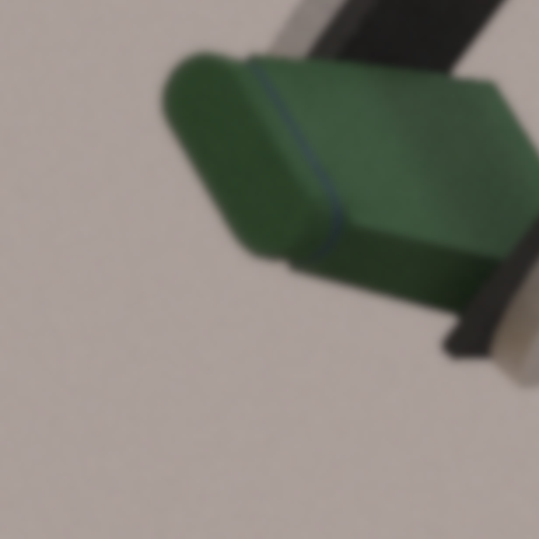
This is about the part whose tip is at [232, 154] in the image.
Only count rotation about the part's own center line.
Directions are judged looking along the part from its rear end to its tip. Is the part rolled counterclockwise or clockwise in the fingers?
Counterclockwise
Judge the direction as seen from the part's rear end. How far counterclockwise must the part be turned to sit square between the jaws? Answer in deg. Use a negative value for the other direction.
-18
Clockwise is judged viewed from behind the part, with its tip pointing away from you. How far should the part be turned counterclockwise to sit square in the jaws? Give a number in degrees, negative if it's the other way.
-18
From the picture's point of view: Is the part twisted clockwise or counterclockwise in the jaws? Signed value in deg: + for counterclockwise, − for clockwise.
-18
